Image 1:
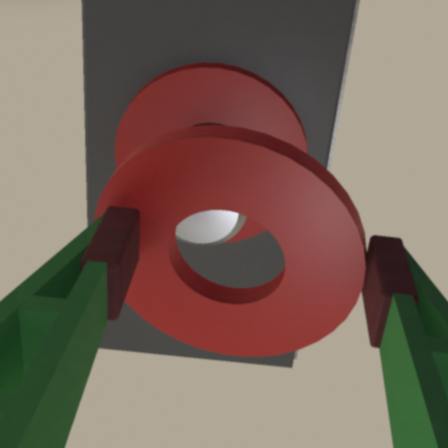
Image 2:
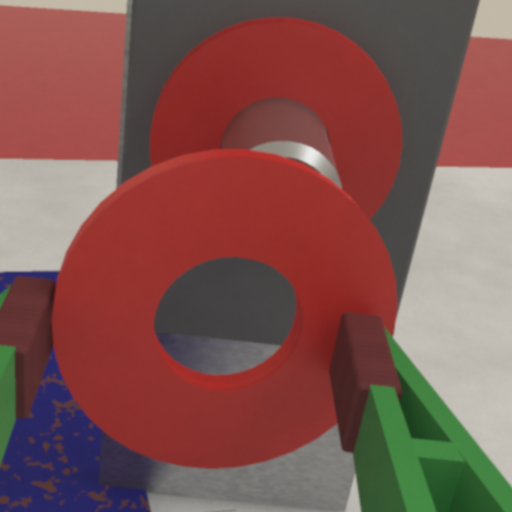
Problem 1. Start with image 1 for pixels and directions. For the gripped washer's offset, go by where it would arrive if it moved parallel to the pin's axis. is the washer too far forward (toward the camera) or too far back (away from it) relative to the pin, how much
too far forward, 8 mm
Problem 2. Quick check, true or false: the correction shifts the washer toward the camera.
False
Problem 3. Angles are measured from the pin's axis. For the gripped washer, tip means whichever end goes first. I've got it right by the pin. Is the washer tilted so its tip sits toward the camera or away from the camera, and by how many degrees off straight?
Tip toward the camera, 7°
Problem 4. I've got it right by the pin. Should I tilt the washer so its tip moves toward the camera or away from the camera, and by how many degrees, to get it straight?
Tip away from the camera, 7°
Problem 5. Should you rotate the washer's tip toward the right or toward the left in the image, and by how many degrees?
Toward the left, 7°
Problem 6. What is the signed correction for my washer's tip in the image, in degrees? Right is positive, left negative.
-7°
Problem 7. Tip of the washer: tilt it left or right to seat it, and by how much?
Left by 7°
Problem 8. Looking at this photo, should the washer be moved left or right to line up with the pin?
It should be moved left.
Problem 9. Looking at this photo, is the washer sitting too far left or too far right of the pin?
It's sitting too far right.
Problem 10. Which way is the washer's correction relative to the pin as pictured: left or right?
Left
